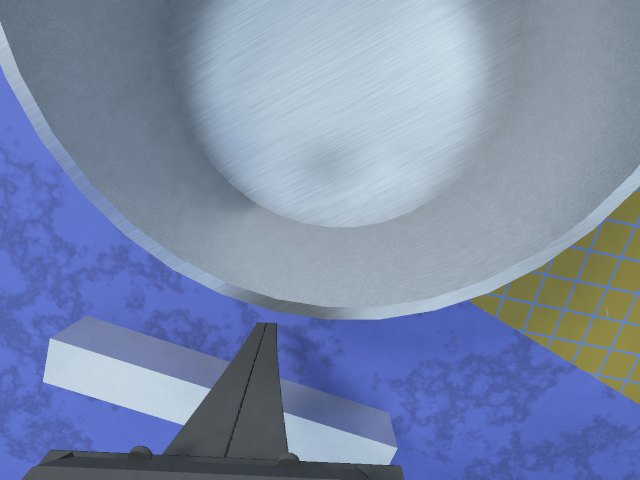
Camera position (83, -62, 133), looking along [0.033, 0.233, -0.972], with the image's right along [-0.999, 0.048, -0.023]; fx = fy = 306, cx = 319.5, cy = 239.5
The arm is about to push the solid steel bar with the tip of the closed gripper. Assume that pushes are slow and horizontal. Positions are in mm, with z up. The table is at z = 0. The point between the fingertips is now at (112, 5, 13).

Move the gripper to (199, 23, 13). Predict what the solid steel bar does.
It slides, and turns counterclockwise by about 10° (seen from above).
